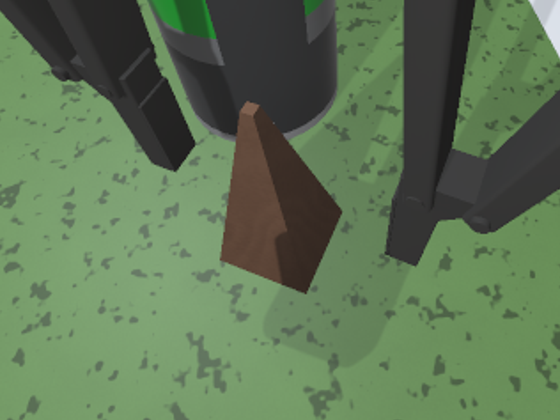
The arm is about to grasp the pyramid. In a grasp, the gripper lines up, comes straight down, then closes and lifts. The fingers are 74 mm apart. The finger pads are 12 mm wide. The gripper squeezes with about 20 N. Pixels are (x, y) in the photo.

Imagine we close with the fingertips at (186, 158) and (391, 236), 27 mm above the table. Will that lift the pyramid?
Yes.
